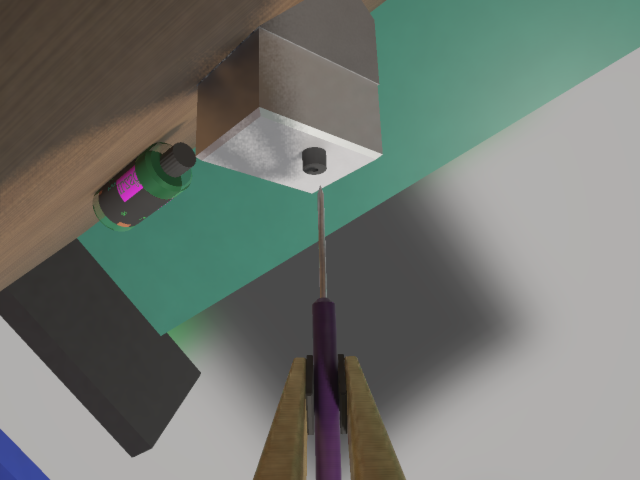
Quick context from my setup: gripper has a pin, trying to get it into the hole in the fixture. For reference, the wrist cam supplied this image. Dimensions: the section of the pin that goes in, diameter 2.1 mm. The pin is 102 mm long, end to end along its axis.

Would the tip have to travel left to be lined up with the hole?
yes
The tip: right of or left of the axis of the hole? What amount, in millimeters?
right, 1.7 mm
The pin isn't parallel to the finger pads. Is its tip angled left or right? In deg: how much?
0°
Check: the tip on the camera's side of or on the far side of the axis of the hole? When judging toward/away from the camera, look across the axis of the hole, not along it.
camera's side
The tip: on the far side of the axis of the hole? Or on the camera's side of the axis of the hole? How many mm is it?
camera's side, 3.9 mm
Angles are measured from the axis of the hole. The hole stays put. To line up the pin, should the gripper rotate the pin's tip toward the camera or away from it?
Rotate the tip 2° toward the camera.
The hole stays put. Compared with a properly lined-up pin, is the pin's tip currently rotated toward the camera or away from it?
The tip is rotated 2° away from the camera.
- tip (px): (320, 185)
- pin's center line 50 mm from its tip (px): (324, 337)
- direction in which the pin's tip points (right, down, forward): [-0.03, -0.93, 0.36]
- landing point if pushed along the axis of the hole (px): (319, 164)
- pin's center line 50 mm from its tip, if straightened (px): (325, 338)
